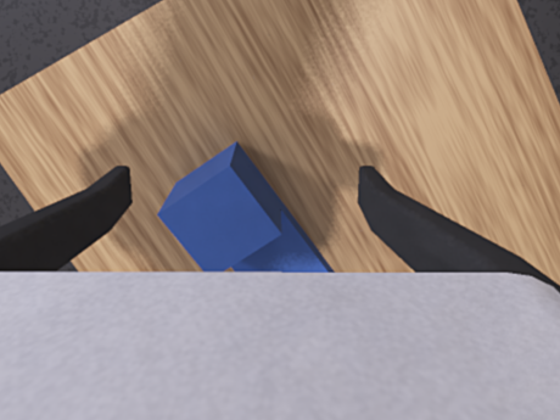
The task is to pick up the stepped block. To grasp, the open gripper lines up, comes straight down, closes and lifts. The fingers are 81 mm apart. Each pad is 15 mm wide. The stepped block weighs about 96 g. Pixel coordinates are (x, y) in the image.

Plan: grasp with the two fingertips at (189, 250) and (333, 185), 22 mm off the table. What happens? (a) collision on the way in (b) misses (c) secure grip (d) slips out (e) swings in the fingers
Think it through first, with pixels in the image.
Way in: clear.
The fingers overlap it by 16 mm from their tips.
Width at the pads: 41 mm
Once gripped, the pads press on it head-on.
Weight: about 96 g
Center of mass: (252, 236), 10 mm horizontally from the middle of where it's gripped
The pads can hold that.
Answer: c
